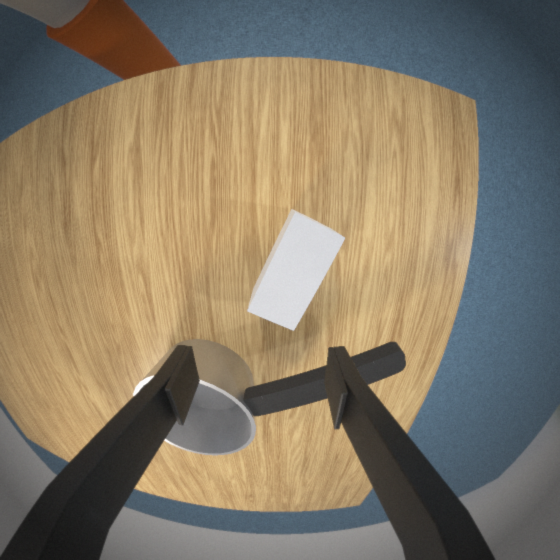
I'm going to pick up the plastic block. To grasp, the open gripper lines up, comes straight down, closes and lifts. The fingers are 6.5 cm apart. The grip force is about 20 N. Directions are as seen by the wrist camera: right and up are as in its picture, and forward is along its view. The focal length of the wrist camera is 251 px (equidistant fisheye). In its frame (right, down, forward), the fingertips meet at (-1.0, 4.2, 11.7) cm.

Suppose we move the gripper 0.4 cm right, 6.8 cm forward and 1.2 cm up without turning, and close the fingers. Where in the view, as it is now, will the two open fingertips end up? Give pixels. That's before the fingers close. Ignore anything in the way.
(229, 320) and (315, 320)

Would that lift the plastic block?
No
